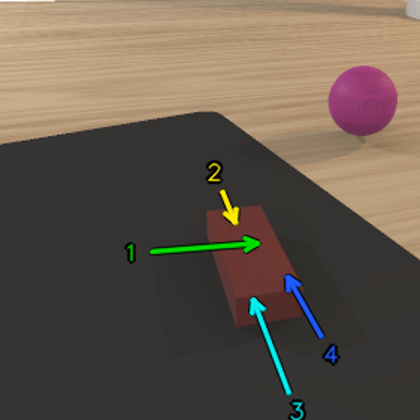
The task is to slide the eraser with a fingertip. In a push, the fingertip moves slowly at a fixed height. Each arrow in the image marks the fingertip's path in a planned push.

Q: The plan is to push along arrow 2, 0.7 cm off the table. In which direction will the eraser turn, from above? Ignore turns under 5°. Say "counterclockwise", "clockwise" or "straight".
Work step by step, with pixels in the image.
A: The push goes from (222, 191) to (235, 222).
In the image, it goes mostly down.
The center of mass is at (249, 259).
The push's line passes through the center of mass.
Pushing down, through the center of mass, slides it with almost no turn.
Answer: straight
